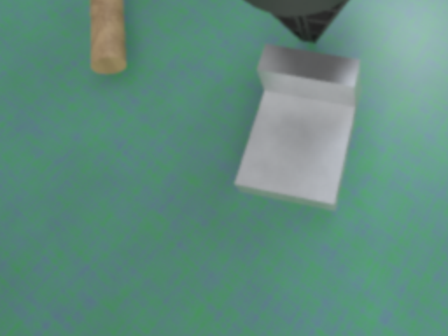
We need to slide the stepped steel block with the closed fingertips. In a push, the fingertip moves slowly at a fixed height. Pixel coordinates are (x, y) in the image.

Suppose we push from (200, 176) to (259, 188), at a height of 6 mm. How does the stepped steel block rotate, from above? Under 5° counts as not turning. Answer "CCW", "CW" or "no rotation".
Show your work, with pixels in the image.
In the image, it goes mostly right.
The center of mass is at (305, 116). Projected to the push's height, it's at (306, 122).
The push's line passes below the center of mass.
Pushing right, below the center of mass, turns it counterclockwise.
Answer: CCW
